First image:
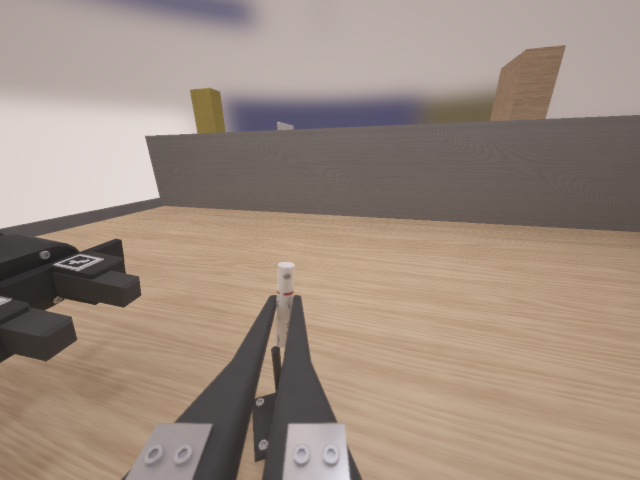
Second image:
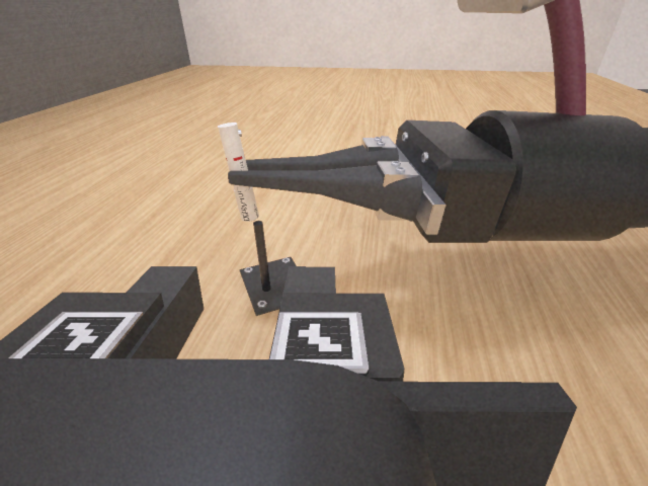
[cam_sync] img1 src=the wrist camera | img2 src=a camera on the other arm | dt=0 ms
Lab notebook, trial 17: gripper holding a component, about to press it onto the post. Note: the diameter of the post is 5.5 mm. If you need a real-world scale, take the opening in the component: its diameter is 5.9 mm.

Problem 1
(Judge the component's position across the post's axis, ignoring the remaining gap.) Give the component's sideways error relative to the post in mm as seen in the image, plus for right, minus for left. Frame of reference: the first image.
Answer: +5.0 mm

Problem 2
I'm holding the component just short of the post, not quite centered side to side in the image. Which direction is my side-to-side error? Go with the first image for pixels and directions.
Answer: Rightward.

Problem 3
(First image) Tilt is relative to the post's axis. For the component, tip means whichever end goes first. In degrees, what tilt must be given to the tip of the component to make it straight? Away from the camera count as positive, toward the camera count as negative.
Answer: +4.7°

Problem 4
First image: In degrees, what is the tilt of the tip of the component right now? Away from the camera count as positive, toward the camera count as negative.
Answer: -4.7°

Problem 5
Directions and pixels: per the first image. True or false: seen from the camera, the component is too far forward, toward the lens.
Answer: False

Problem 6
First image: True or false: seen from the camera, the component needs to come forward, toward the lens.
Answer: True

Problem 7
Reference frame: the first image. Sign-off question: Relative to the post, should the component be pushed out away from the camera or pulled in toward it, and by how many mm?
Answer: In toward the camera, 3.3 mm

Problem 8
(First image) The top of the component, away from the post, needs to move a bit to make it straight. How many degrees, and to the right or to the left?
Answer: 6.1° to the left
